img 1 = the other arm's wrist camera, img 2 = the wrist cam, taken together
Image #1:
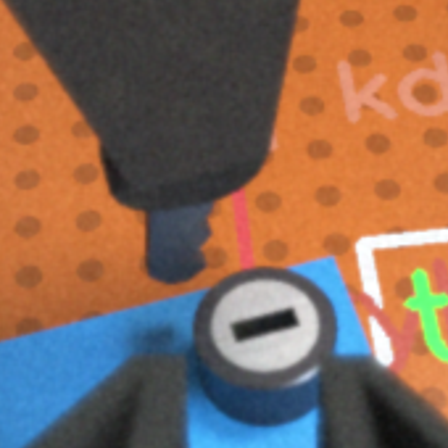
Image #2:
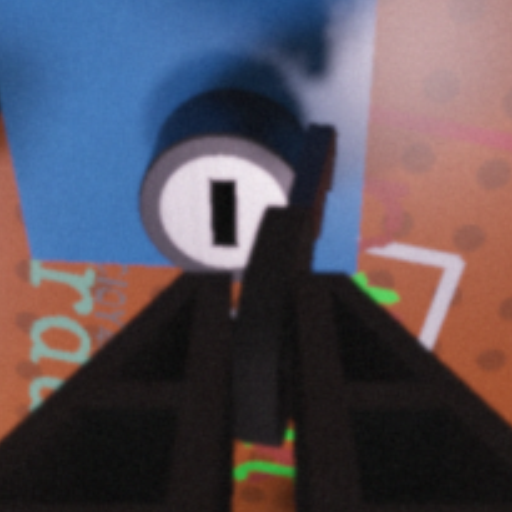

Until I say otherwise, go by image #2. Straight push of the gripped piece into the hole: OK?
No. Tilt the gripped piece's rear end 5° right and 7° closer to the camera, pivoting on its tip. Move the gripped piece 9.7 mm left and 11.0 mm farther from the camera. Then guide it straight in.
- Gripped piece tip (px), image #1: (176, 275)
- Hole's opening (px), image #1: (265, 324)
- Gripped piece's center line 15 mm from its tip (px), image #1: (180, 212)
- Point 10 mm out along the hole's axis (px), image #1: (263, 281)
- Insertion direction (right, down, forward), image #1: [0.03, 0.41, 0.91]
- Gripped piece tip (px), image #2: (325, 142)
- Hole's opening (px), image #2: (224, 213)
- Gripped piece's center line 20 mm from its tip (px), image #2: (292, 266)
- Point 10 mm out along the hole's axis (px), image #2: (212, 264)
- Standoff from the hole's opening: 0.4 mm
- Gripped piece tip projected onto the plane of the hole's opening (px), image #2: (325, 140)
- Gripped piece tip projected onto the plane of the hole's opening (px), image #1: (176, 277)

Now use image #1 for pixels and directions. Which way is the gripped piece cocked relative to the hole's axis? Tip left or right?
Left
